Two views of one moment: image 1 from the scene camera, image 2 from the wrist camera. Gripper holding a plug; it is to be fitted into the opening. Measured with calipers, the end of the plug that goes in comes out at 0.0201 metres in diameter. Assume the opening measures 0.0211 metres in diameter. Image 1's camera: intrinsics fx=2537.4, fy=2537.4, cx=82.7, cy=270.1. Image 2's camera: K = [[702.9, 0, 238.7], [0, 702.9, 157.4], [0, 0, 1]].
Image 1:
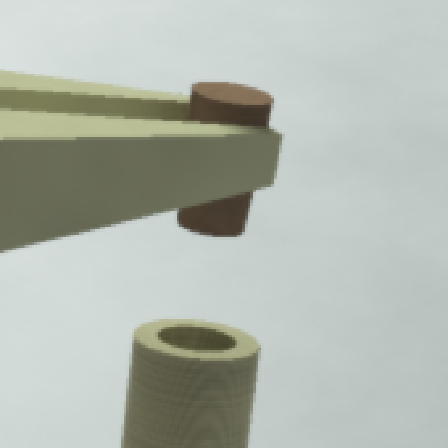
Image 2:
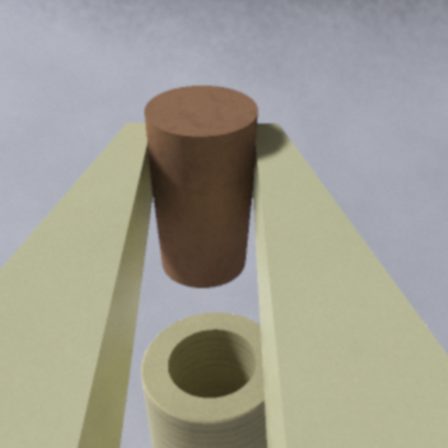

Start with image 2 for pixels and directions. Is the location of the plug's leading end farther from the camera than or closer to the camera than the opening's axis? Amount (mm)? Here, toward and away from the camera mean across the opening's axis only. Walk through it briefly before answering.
Image 2: tip at (203, 260), opening at (212, 361)
Image 1: tip at (210, 225), opening at (197, 338)
Let g be the gap along the axis, d the offset away from image 2's camera, and s the offset to the right in image 2
s ≈ 0.0 mm
In image 2 it looks 20.8 mm out along the axis: 0.67 g + 0.74 d = 20.8
In image 1 it looks 29.5 mm out along the axis: 0.95 g + 0.2 d - 0.24 s = 29.5
Solving: g = 31.1 mm, d = 0.0 mm
Final answer: 0.0 mm

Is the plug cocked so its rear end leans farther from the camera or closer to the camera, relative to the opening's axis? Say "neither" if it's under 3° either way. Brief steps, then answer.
If it were straight, the plug would be seen about 50° from end-on
It's seen about 51° from end-on
Its rear end leans 51 - 50 = 1° farther from the camera, so its tip points closer to the camera
Final answer: neither

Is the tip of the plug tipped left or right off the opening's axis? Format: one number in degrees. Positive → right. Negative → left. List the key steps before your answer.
Tip at (203, 260)
30 mm back along its center line: (201, 136)
If it were straight, that would be at (194, 138)
The difference has a component of 7.9 px right
At about 5.25 px/mm, that's 7.9 / 5.25 = 1.5 mm
Its rear end leans asin(1.5 / 30) = 3° that way, so its tip points left
Final answer: -3
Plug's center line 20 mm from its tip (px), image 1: (222, 152)
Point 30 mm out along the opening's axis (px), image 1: (210, 229)
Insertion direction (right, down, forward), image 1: [-0.10, 0.95, 0.29]
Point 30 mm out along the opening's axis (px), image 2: (204, 264)
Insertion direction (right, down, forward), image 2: [0.04, 0.85, 0.53]
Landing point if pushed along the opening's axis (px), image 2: (212, 362)
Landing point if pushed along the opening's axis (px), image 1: (196, 338)

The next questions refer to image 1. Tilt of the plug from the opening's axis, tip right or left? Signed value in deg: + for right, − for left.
-3

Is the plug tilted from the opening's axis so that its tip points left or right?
Left
